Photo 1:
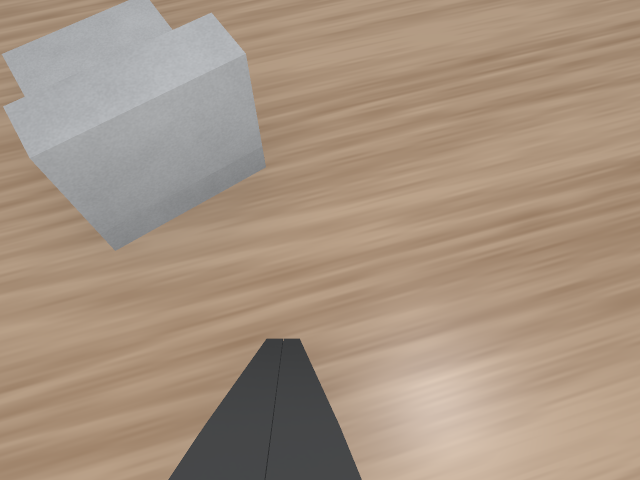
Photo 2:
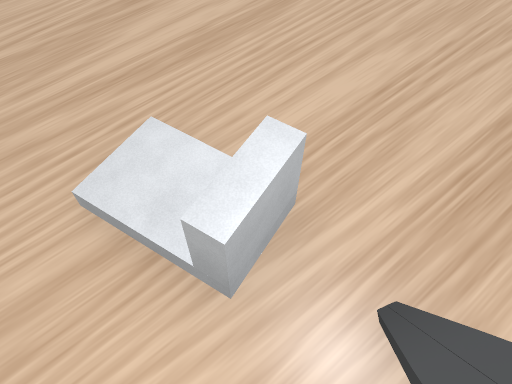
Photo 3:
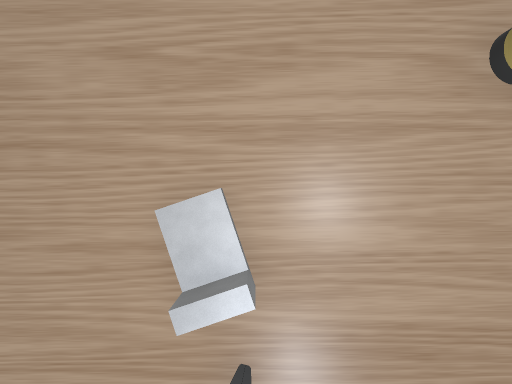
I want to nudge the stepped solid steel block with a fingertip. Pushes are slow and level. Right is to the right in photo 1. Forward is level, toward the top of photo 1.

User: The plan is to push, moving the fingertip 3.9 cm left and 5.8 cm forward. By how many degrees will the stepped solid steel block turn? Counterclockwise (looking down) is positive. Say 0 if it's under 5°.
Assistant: 0
